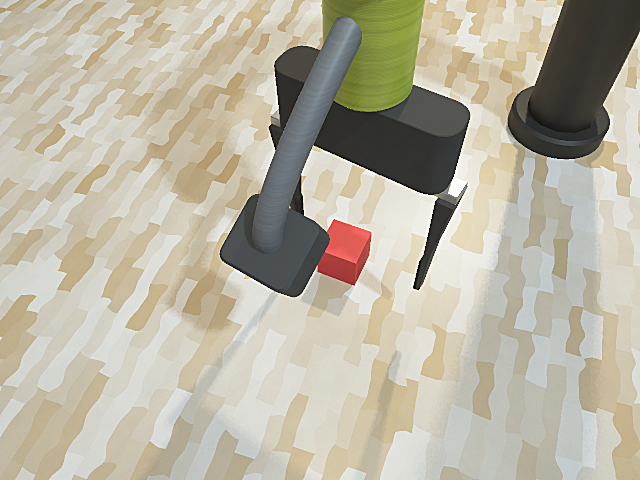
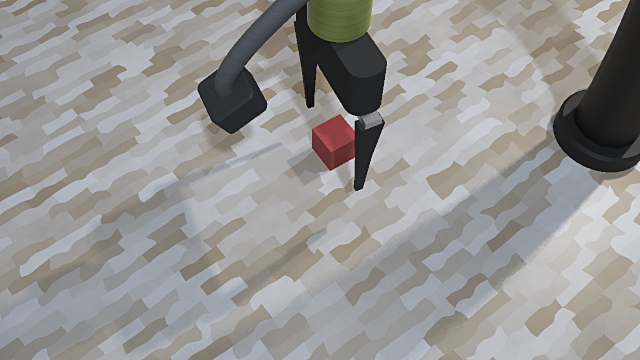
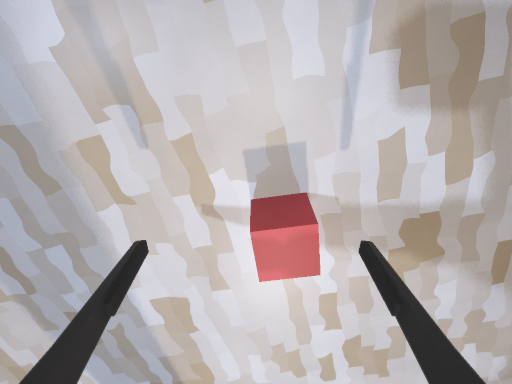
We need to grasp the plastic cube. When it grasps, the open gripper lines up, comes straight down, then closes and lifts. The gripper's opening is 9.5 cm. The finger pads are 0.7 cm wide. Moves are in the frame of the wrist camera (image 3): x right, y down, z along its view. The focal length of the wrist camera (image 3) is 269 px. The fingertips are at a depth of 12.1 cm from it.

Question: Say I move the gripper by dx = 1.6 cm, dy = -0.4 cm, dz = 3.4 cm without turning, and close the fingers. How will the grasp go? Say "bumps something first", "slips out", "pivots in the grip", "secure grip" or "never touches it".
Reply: secure grip

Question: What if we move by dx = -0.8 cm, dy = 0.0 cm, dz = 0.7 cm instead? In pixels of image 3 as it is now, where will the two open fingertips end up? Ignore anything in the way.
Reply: (136, 241) and (336, 242)

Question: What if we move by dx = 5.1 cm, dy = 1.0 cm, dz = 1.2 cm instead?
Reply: (261, 261) and (452, 261)

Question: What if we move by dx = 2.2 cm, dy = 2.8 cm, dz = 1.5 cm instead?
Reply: (202, 294) and (390, 295)
